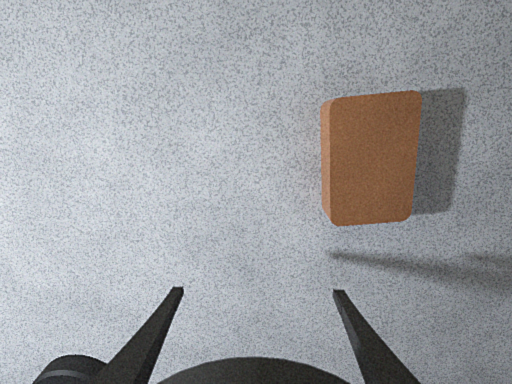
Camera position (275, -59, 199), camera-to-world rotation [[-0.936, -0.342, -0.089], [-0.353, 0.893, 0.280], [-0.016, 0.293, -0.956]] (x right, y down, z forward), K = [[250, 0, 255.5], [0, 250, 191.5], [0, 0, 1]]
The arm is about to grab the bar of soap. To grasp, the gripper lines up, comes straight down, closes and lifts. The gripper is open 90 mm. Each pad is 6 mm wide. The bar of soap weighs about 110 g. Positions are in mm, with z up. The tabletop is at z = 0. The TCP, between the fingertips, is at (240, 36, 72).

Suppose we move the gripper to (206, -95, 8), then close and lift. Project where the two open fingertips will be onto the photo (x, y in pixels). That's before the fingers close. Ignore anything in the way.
(306, 101) and (433, 102)

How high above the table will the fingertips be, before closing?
8 mm

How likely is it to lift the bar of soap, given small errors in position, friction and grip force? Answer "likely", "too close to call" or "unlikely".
too close to call
